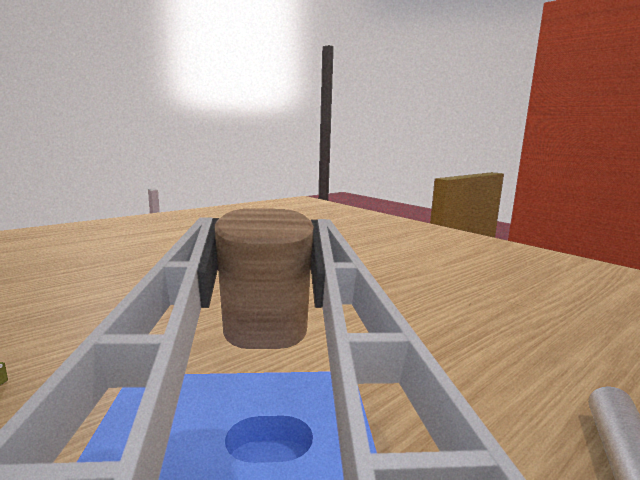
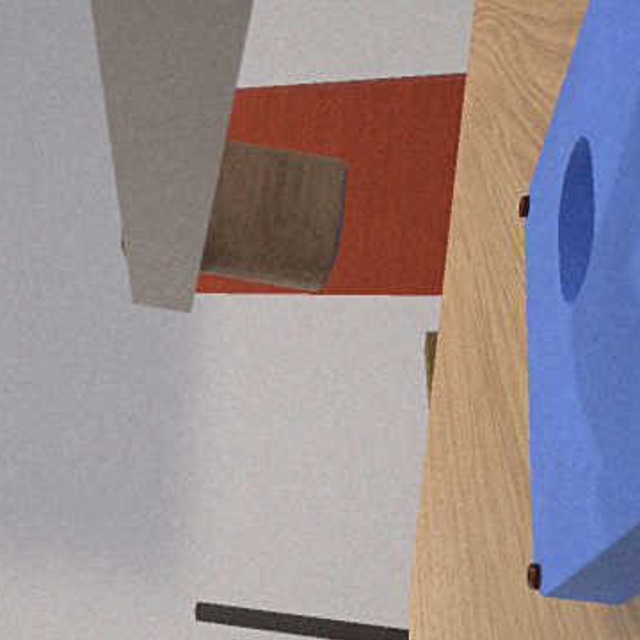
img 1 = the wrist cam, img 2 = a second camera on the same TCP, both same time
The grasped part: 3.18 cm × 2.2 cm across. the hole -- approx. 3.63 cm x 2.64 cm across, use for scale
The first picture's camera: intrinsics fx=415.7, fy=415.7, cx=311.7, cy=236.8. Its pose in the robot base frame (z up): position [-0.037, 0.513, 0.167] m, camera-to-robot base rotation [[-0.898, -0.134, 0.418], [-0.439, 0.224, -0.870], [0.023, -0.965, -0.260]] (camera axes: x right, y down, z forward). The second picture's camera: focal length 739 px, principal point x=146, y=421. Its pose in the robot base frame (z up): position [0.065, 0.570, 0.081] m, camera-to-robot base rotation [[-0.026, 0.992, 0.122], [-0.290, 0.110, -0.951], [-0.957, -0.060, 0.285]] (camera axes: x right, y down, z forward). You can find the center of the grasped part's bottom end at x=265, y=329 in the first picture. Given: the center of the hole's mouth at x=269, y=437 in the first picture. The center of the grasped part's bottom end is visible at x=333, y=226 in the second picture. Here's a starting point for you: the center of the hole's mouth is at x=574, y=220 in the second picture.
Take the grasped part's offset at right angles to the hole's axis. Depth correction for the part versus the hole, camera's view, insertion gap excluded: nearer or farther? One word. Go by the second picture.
farther
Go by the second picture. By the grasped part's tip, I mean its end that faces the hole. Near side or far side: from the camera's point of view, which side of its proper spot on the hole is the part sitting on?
Near side
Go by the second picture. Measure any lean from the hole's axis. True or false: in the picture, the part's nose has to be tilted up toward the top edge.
True
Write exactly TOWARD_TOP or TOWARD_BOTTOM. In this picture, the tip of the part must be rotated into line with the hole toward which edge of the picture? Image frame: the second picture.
TOWARD_TOP
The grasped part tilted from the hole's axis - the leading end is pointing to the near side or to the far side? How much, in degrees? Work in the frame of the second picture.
far side, 12 degrees
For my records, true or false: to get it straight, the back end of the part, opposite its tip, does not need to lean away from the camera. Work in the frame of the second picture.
False
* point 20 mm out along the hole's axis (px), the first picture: x=269, y=395
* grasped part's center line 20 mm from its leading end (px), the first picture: x=265, y=288
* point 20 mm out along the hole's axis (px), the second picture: x=472, y=222
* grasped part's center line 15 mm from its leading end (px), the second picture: x=268, y=215
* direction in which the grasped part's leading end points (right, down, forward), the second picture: [0.98, 0.18, -0.04]
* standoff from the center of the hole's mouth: 49.7 mm
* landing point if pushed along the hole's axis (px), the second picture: x=576, y=222
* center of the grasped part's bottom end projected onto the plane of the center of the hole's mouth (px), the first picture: x=266, y=439
